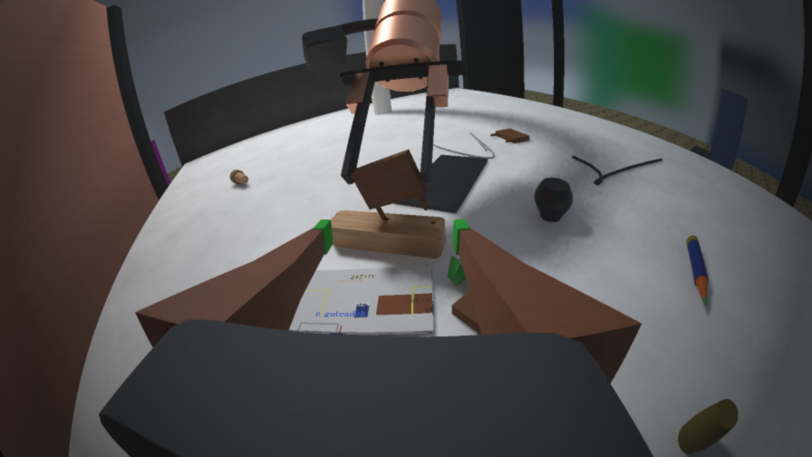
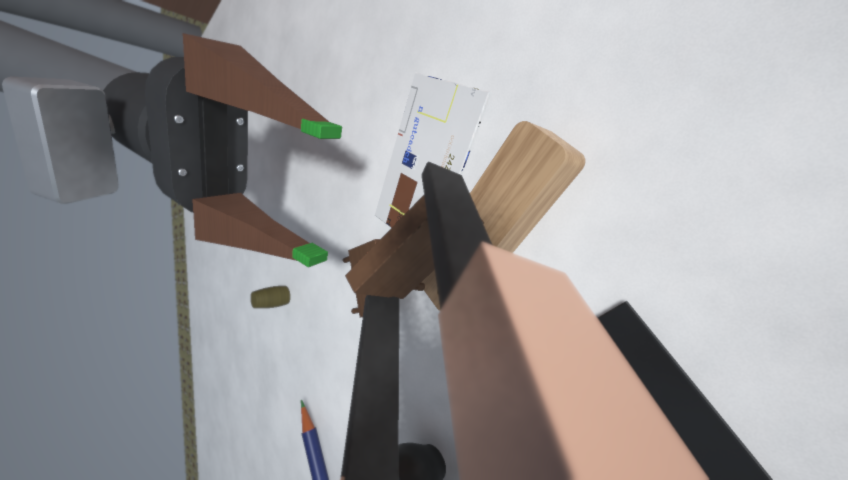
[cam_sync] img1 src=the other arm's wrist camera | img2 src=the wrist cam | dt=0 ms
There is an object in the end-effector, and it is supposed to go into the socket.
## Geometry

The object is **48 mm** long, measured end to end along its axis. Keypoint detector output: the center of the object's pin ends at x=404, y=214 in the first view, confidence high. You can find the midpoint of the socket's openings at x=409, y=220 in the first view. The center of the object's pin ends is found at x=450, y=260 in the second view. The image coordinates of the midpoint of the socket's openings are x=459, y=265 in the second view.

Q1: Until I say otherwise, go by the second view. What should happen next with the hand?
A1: Swing the object's tail end 11.9 degrees down in the image and 15.1 degrees farther from the camera, pivoting on its leading end. Twist it 2.3 degrees counterclockwise, as seen from its tail end. Move the object 3 mm down in the image and 1 mm farther from the camera. Then guide it straight in.
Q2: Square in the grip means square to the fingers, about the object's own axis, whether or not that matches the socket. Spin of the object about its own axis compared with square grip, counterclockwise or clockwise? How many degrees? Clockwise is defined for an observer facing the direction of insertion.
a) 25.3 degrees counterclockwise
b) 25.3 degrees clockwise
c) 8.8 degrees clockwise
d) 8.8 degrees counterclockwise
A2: c
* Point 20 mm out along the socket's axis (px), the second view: x=432, y=269
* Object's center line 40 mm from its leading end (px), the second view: x=405, y=244
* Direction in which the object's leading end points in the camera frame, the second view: [0.52, 0.21, 0.83]
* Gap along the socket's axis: 7 mm
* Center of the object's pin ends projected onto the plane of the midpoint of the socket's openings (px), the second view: x=459, y=259
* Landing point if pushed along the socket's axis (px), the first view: x=405, y=222
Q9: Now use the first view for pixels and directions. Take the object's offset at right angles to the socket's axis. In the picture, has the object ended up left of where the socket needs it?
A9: Yes
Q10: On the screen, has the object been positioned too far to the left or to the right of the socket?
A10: It has been positioned too far to the left.
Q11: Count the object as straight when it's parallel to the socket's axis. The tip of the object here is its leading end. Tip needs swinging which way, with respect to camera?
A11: Away from the camera.
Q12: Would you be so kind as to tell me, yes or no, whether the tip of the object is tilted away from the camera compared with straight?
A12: No
